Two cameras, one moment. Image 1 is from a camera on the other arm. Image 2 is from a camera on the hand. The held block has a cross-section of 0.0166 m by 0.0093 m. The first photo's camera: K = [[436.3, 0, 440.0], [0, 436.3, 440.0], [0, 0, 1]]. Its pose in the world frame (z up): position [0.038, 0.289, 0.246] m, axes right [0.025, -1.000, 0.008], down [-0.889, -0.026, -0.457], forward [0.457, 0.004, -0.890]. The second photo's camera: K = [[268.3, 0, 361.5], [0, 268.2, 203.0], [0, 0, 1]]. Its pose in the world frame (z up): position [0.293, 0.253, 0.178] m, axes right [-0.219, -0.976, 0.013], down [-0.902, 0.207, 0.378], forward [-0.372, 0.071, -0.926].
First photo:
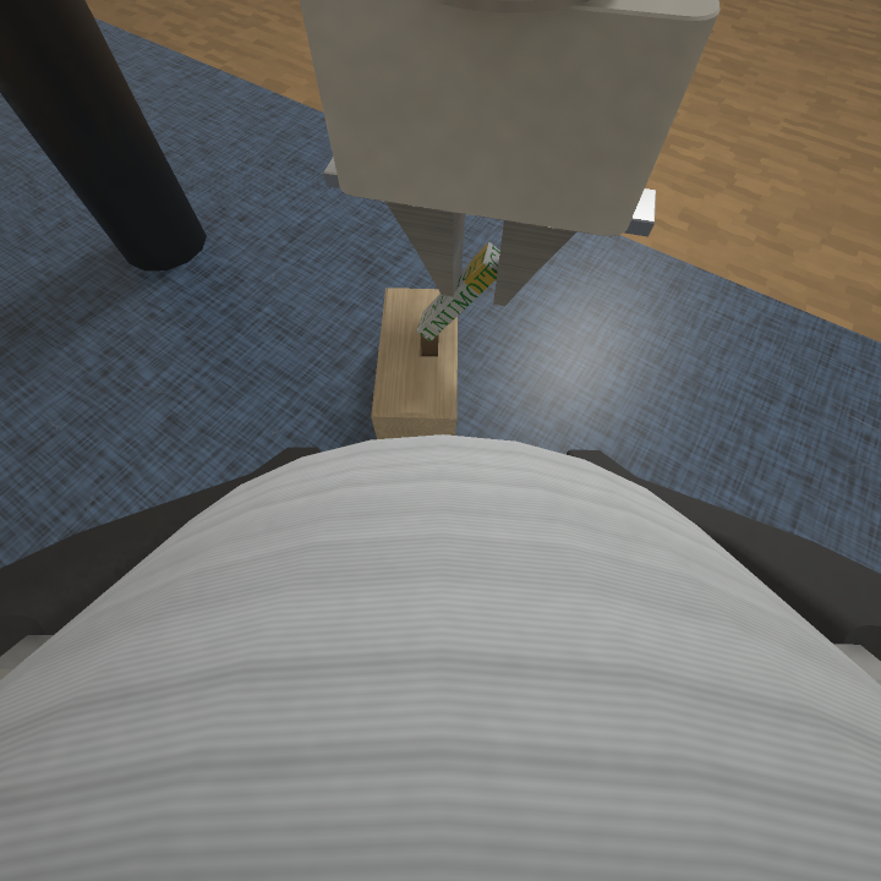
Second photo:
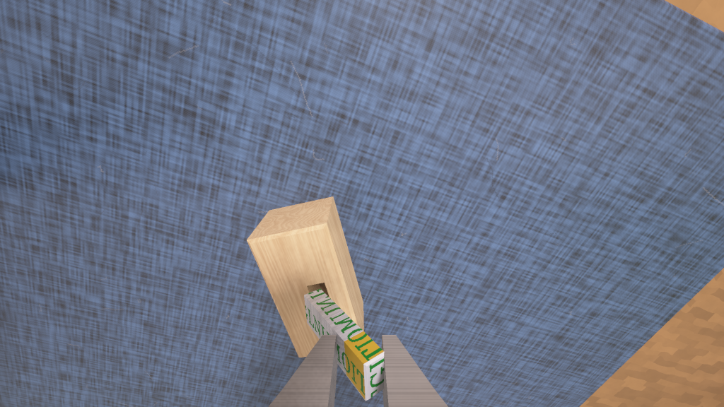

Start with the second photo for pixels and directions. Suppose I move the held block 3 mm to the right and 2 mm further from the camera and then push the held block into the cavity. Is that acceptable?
No. Tilt the held block's back end 31° to the left and 17° further from the camera, pivoting on its tip. Roll it 13° anticlockwise, as seen from its back end. Then make that move, and guide it straight in.
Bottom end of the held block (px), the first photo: (426, 327)
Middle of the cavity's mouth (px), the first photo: (429, 343)
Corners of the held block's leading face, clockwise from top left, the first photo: (423, 313), (434, 322), (428, 340), (417, 332)
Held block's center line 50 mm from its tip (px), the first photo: (487, 265)
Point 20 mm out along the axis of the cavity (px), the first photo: (428, 318)
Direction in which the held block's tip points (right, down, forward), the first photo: [-0.58, 0.37, 0.73]
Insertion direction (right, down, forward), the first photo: [-0.01, 0.46, 0.89]
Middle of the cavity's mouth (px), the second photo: (319, 296)
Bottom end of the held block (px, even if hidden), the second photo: (313, 304)
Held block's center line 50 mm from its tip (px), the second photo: (368, 368)
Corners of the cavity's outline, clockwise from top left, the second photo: (306, 285), (324, 282), (332, 306), (315, 309)
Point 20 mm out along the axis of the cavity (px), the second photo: (314, 324)
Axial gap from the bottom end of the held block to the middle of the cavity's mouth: 10 mm
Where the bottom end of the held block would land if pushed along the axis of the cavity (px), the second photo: (315, 292)
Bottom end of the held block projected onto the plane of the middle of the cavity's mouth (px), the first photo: (426, 339)

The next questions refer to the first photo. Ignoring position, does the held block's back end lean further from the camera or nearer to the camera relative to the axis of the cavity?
Nearer

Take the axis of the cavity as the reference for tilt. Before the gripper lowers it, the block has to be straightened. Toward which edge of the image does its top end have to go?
Left

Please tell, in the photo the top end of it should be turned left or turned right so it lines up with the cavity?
left
